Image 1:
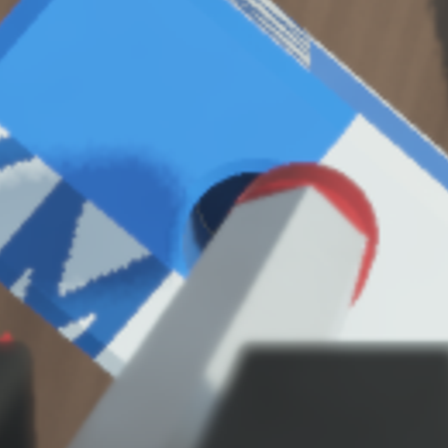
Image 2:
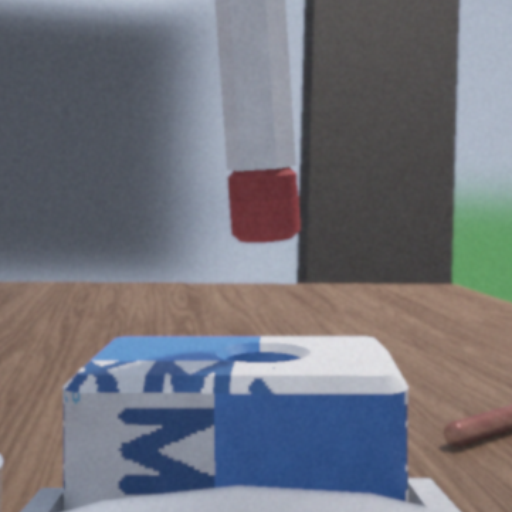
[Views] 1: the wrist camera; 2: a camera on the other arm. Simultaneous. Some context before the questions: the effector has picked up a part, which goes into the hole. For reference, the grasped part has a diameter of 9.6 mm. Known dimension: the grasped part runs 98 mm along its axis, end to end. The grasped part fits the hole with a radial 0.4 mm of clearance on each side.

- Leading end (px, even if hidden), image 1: (306, 232)
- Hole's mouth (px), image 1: (257, 247)
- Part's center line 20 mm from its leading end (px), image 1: (276, 290)
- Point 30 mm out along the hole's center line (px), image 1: (249, 330)
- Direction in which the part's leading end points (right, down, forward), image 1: [0.01, -0.23, 0.97]
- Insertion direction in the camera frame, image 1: [-0.08, -0.22, 0.97]
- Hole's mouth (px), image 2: (263, 352)
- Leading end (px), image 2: (266, 239)
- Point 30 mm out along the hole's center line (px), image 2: (262, 124)
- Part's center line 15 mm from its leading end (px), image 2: (258, 130)
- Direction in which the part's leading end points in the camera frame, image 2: [0.07, 1.00, 0.07]
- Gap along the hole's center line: 15 mm
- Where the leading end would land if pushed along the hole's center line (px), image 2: (266, 344)
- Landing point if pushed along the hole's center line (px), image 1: (306, 198)

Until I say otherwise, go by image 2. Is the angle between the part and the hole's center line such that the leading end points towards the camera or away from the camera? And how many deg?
Away, 4°

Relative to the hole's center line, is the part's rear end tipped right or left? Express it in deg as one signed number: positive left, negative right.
4

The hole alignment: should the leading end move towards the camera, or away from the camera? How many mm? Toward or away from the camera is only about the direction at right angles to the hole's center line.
Towards, 5 mm

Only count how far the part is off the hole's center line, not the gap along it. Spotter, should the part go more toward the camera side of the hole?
Yes
